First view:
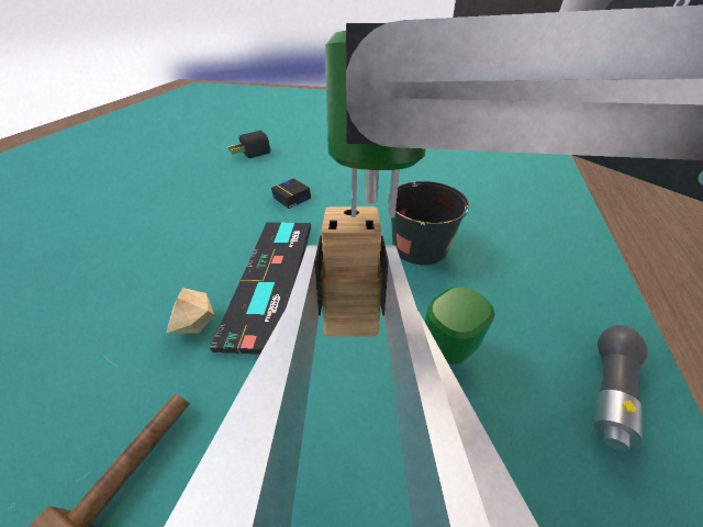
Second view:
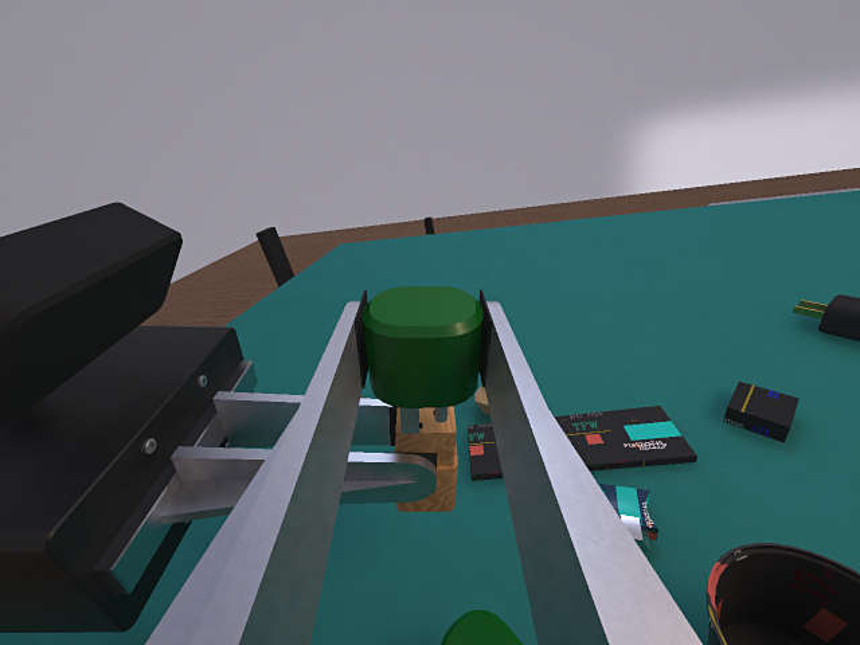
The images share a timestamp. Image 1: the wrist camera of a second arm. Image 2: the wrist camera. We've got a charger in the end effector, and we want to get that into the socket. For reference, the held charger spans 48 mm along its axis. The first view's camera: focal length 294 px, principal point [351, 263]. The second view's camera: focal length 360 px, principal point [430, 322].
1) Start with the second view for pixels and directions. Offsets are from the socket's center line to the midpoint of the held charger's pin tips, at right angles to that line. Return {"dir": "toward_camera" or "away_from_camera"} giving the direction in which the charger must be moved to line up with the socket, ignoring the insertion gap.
{"dir": "away_from_camera"}
